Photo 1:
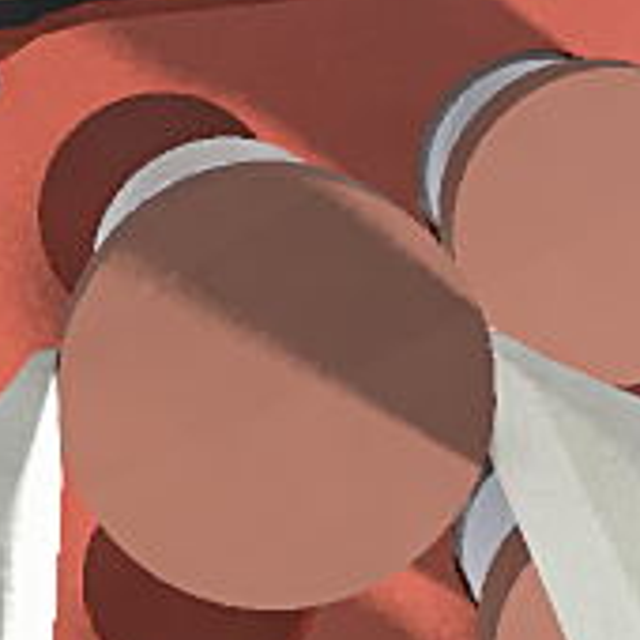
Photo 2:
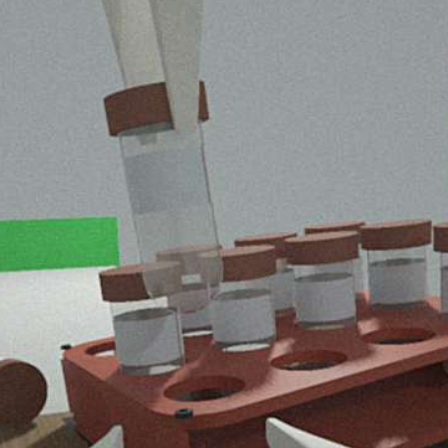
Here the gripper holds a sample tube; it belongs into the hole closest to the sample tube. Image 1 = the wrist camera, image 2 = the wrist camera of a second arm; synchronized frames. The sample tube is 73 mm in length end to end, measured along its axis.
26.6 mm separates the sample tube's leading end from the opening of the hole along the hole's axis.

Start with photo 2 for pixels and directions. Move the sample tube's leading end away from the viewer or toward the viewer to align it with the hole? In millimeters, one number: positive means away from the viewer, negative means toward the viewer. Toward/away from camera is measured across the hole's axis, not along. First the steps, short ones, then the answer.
Tip at [189, 312], hole at [204, 388]
Gap along the axis ≈ 26.6 mm
Pushed straight in, it lands at [197, 384]
Its miss has a component of 4.3 px away from the viewer
Scale that way ≈ 0.83 px/mm
Offset = 4.3 / 0.83 = 5.2 mm
Answer: -5.2
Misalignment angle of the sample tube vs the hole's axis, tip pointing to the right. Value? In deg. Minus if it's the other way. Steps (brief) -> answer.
Tip at [189, 312]
50 mm back along its center line: [165, 165]
If it were straight, that would be at [171, 164]
The difference has a component of 5.9 px to the left
At about 3.03 px/mm, that's 5.9 / 3.03 = 1.9 mm
Its back end leans asin(1.9 / 50) = 2° that way, so its tip points to the right
Answer: 2
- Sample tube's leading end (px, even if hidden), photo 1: [219, 253]
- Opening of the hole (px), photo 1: [161, 214]
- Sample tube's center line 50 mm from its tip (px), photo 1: [255, 338]
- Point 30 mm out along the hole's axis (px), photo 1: [168, 260]
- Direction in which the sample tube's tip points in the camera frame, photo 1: [-0.06, -0.08, 0.99]
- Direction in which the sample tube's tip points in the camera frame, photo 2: [0.16, 0.95, 0.25]
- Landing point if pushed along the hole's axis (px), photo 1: [208, 212]
